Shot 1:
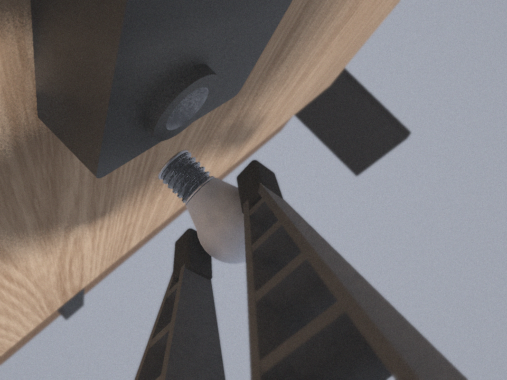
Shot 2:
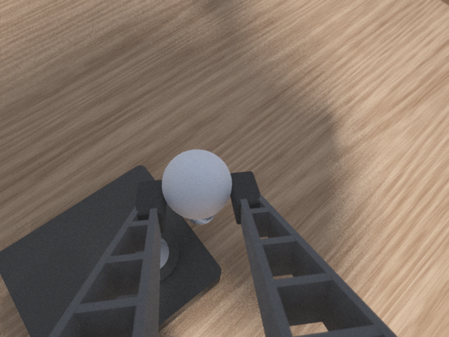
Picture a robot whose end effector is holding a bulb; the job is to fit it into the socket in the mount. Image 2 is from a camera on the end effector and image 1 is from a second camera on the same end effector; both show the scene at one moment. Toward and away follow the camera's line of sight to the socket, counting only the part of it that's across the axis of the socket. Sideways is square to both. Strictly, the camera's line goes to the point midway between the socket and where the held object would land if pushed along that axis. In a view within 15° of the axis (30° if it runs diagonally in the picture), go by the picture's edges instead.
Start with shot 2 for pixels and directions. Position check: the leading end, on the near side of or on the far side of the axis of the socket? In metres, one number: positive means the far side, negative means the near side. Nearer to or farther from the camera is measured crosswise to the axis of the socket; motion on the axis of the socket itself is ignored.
0.008
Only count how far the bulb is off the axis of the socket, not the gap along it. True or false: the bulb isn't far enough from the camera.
False
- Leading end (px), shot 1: x=172, y=163
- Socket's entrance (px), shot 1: x=187, y=109
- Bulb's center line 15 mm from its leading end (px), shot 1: x=208, y=199
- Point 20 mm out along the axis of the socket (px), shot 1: x=247, y=168
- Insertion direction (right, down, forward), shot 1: [-0.70, -0.71, 0.05]
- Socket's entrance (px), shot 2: x=150, y=253
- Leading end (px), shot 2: x=200, y=210
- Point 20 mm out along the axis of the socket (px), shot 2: x=139, y=240
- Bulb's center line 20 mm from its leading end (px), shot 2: x=198, y=190
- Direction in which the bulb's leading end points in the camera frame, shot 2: [-0.03, 0.43, 0.90]
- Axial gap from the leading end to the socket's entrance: 0.002 m
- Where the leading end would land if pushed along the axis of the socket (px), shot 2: x=200, y=211
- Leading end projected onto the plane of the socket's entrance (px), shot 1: x=168, y=159
